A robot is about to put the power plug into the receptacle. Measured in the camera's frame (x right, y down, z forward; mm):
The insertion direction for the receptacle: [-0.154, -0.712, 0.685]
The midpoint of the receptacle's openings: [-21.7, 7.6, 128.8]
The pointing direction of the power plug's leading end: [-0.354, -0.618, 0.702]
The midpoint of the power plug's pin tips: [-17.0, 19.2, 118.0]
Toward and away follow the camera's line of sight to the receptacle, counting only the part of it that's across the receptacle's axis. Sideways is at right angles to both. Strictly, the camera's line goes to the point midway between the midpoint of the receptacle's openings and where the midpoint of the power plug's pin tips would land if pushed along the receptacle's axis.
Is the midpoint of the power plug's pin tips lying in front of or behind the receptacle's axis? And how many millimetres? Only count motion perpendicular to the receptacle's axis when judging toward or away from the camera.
0 mm

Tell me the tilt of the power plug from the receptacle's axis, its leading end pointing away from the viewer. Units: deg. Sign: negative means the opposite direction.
5.4

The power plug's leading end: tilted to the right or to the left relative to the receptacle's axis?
Left

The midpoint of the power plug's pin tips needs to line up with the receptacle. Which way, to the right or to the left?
Left
